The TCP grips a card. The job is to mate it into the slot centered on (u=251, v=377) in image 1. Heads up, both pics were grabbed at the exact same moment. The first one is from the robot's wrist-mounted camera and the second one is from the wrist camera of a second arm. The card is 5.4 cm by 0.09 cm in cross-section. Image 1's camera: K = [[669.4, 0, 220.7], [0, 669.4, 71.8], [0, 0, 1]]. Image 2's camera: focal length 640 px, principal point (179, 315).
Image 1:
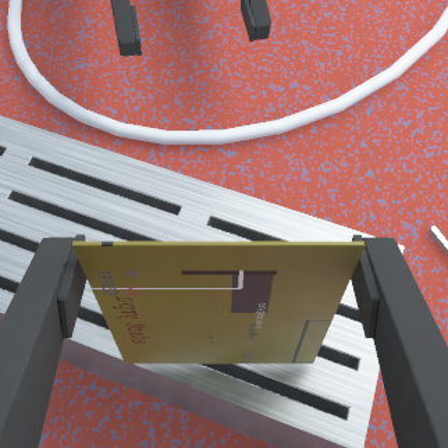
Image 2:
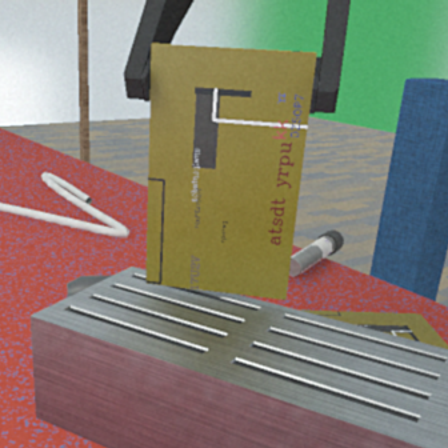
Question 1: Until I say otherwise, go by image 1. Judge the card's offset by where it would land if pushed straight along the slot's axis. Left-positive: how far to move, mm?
-9.3 mm

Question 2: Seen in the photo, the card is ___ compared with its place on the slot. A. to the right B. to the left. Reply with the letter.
B

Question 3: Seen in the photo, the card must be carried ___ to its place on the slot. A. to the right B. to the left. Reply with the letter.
A

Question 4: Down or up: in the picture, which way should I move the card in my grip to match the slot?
down

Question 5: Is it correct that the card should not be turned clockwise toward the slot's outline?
No

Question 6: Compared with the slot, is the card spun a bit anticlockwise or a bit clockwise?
anticlockwise
